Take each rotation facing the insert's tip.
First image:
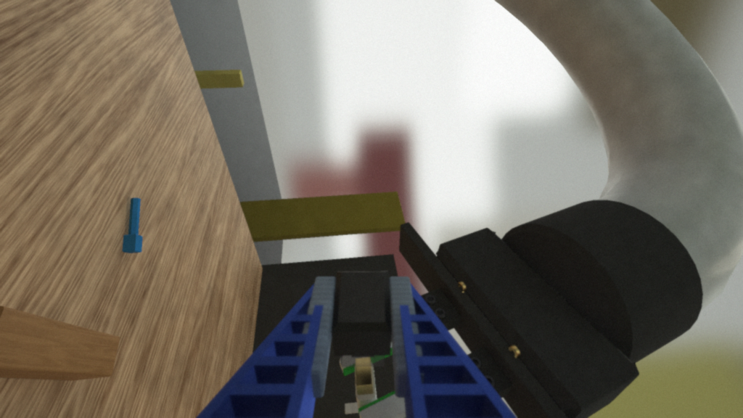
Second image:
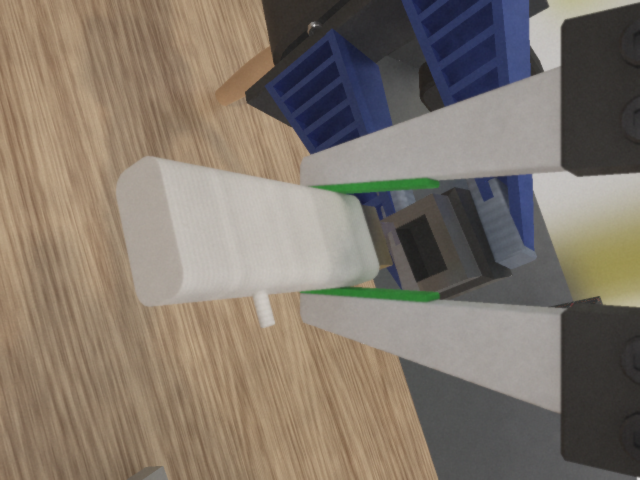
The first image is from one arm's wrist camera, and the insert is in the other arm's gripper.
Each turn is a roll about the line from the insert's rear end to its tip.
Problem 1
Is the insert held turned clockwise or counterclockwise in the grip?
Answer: clockwise
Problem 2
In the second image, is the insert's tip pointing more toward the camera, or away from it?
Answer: away
